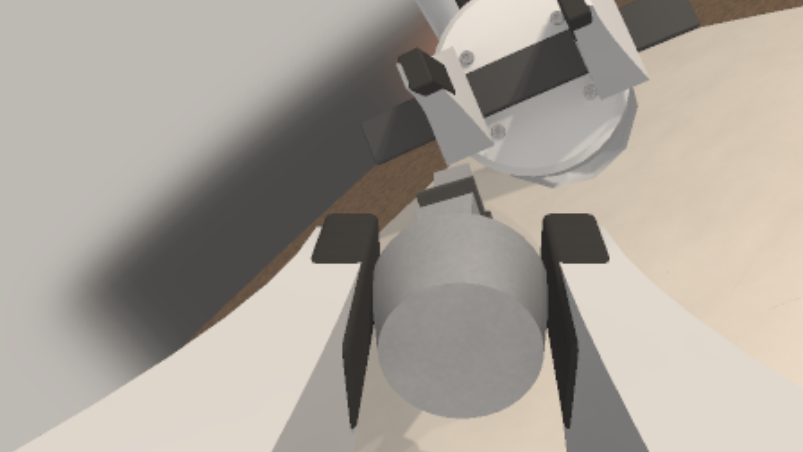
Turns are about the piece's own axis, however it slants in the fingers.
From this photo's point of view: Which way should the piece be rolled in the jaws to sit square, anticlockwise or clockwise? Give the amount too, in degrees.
Clockwise, 17 degrees
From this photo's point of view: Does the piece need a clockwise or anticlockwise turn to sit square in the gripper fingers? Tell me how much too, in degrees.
Clockwise, 17 degrees
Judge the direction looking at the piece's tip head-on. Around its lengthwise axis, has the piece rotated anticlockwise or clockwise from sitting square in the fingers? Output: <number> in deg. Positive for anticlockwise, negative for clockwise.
-17
